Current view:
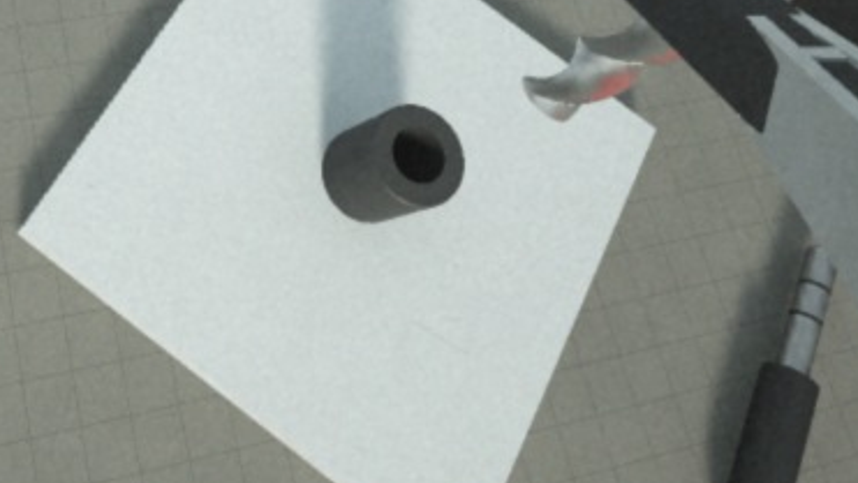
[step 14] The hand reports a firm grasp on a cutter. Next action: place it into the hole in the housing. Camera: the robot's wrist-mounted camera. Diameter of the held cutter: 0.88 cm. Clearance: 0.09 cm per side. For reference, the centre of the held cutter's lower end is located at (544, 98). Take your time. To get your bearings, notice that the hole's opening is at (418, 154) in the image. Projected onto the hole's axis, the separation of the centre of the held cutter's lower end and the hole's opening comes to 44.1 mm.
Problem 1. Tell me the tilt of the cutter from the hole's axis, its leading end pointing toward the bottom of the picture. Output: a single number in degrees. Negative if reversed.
4

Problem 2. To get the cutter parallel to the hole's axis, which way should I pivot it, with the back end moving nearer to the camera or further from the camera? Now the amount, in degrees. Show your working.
Leading end at (544, 98)
30 mm back along its center line: (631, 44)
If it were straight, that would be at (675, 47)
The difference has a component of 34.9 px nearer to the camera
At about 6.35 px/mm, that's 34.9 / 6.35 = 5.5 mm
Its back end leans asin(5.5 / 30) = 11° that way, so its leading end points further from the camera
Final answer: Further, 11°

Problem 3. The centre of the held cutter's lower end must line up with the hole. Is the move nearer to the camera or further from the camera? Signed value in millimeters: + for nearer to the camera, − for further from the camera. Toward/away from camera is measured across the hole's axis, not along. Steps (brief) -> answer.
Leading end at (544, 98), hole at (418, 154)
Gap along the axis ≈ 44.1 mm
Pushed straight in, it lands at (412, 149)
Its miss has a component of 3.5 px nearer to the camera
Scale that way ≈ 4.76 px/mm
Offset = 3.5 / 4.76 = 0.7 mm
Final answer: -0.7

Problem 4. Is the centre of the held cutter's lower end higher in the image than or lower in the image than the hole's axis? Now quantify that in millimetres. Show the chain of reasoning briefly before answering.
Leading end at (544, 98), hole at (418, 154)
Gap along the axis ≈ 44.1 mm
Pushed straight in, it lands at (412, 149)
Its miss has a component of 6.8 px toward the top of the picture
Scale that way ≈ 5.69 px/mm
Offset = 6.8 / 5.69 = 1.2 mm
Final answer: Higher, 1.2 mm
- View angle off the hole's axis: 29°
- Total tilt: 11°
